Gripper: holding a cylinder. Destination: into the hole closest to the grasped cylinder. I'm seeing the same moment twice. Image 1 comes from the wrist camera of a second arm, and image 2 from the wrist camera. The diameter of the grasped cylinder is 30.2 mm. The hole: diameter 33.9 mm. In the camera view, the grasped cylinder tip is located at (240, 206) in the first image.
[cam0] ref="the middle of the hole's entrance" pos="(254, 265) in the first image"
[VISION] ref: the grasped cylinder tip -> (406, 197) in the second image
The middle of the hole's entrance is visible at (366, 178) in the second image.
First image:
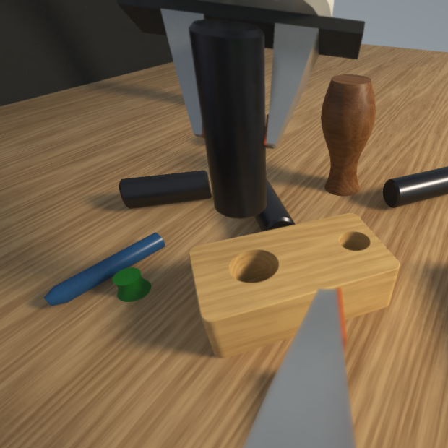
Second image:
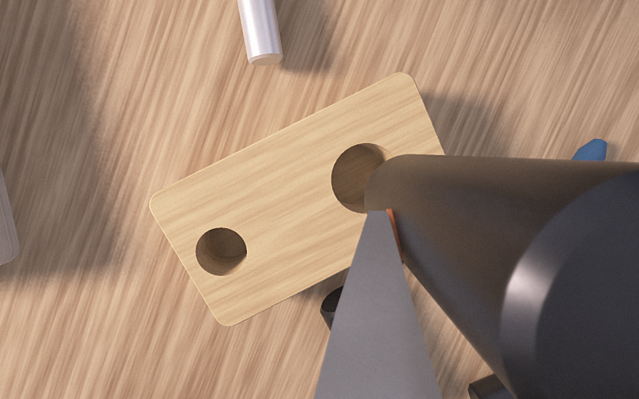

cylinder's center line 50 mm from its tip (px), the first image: (233, 117)
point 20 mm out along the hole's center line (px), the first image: (250, 242)
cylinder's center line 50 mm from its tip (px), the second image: (479, 234)
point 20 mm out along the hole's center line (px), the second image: (377, 182)
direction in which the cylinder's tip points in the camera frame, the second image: [-0.02, -0.14, 0.99]
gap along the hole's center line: 44.1 mm
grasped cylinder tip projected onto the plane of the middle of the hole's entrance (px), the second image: (373, 184)
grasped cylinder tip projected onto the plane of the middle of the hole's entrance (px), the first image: (249, 262)
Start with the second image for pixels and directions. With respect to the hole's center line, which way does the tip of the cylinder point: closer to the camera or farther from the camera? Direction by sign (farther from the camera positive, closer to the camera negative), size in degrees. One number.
+4
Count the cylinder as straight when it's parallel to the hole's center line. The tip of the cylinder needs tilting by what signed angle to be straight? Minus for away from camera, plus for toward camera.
+4°
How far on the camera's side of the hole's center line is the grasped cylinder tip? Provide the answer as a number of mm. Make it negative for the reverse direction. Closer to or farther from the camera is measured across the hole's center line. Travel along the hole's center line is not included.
-4.3
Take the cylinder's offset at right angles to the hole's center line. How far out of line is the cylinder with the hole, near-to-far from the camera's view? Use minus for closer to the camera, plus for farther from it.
+4.3 mm
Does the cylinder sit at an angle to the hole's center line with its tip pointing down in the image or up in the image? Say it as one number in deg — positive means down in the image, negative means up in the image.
-2
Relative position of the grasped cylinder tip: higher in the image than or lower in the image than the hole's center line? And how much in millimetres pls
lower, 1.4 mm
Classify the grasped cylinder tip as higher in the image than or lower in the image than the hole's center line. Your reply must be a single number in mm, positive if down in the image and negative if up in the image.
+1.4
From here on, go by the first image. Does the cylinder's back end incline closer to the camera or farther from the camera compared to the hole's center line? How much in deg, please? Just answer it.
closer, 1°
